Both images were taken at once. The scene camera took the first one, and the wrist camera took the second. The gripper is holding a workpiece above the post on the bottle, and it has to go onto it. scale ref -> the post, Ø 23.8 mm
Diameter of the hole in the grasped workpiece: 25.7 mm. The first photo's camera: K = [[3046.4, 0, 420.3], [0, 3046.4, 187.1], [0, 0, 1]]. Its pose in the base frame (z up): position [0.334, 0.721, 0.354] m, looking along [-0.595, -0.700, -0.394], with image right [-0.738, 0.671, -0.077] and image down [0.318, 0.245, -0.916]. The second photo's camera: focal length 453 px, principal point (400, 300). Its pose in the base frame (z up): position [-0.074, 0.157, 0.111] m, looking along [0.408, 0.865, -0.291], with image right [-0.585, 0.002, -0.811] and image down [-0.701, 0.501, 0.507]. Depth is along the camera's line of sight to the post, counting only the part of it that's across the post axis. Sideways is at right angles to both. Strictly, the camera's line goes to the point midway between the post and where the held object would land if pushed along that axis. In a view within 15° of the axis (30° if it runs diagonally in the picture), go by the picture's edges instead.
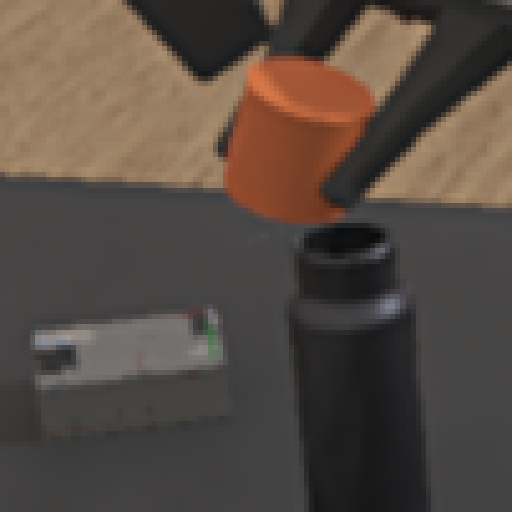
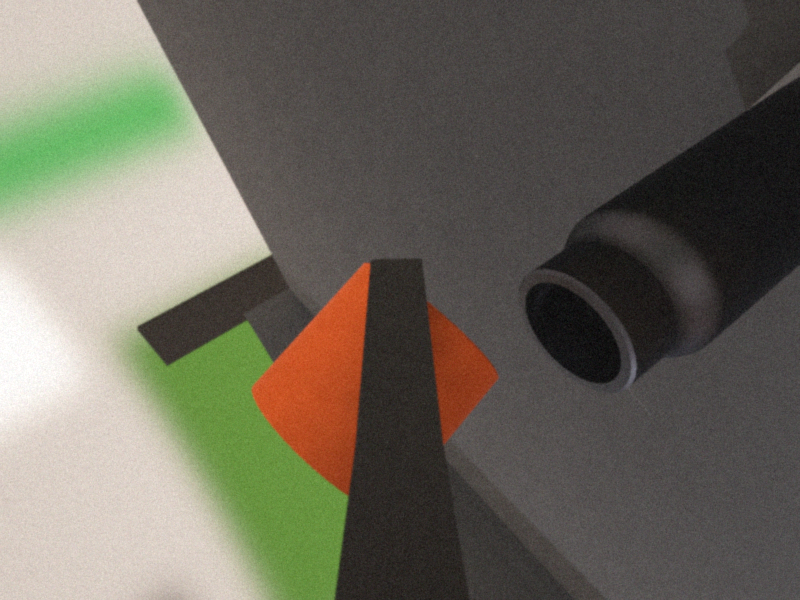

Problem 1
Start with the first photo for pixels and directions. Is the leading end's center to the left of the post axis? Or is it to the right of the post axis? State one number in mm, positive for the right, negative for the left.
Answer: -12.1
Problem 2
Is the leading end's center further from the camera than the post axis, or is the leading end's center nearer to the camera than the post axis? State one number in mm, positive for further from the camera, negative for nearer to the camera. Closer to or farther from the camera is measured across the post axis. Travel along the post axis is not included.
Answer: -9.1
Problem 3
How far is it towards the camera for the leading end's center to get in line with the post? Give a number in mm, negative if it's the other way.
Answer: -9.1
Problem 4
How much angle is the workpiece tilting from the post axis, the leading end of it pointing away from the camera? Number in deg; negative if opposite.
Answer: 5.4
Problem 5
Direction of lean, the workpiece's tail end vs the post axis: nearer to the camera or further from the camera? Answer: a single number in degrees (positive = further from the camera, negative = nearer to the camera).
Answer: -5.4
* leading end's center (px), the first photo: (284, 191)
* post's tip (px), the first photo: (343, 239)
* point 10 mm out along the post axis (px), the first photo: (339, 199)
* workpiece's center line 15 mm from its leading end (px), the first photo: (300, 133)
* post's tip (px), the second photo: (568, 333)
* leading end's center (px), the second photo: (429, 320)
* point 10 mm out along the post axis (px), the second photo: (524, 366)
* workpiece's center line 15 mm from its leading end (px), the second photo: (369, 390)
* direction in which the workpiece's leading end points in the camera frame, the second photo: [0.66, -0.74, 0.13]
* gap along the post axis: 17.3 mm
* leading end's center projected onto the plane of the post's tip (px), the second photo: (506, 270)
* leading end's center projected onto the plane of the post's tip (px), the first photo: (292, 261)
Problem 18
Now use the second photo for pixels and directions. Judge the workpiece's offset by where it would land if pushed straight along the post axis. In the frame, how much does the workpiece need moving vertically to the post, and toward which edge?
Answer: 14.8 mm, toward the bottom edge
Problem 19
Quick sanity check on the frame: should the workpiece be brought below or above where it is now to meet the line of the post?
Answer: Below
